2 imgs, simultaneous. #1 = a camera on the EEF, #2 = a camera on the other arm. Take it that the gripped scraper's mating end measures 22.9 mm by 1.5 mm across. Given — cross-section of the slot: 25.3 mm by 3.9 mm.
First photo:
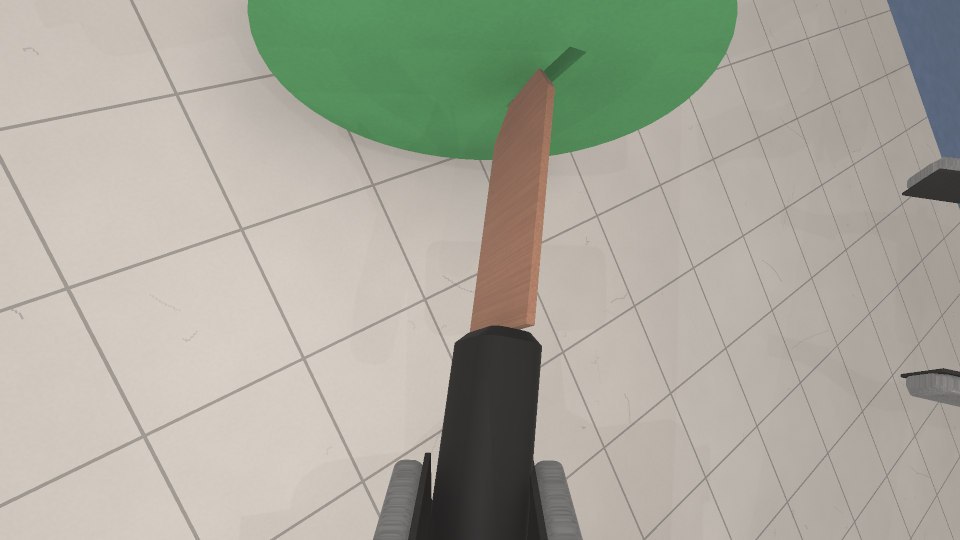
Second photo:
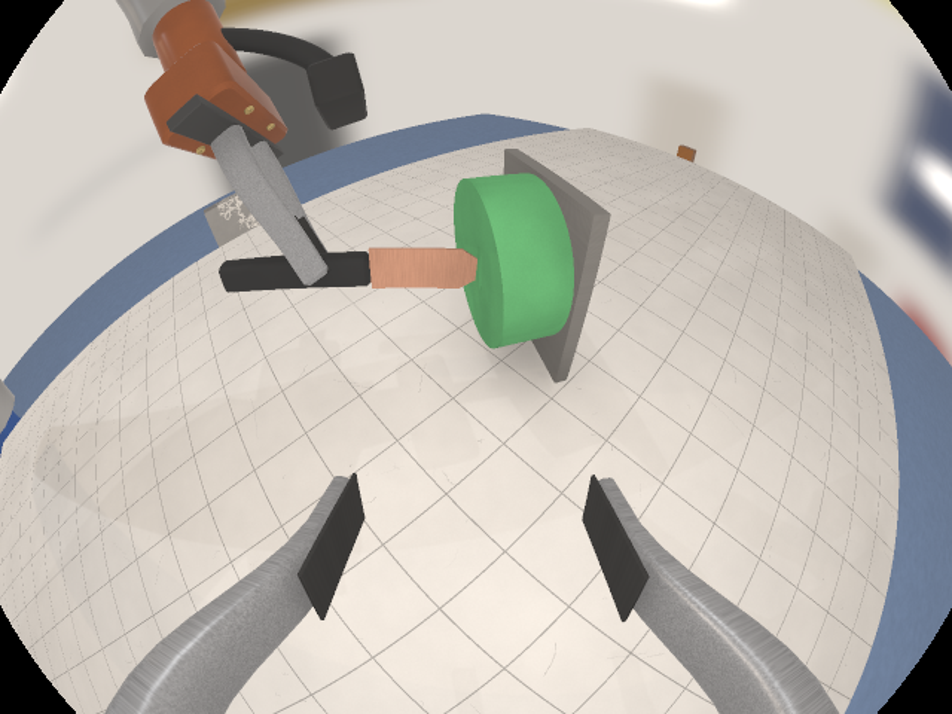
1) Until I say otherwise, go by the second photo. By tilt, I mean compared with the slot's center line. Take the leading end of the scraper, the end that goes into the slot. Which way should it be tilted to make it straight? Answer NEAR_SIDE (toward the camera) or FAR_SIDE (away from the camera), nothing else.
FAR_SIDE

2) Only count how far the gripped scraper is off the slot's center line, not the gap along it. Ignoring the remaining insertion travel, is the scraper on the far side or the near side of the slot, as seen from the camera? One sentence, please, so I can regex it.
It is on the far side.

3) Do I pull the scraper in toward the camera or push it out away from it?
Pull it in toward the camera, 4 mm.

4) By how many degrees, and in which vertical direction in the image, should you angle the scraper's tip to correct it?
12° up

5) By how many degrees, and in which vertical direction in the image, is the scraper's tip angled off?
12° down

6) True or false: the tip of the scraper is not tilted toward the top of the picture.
True
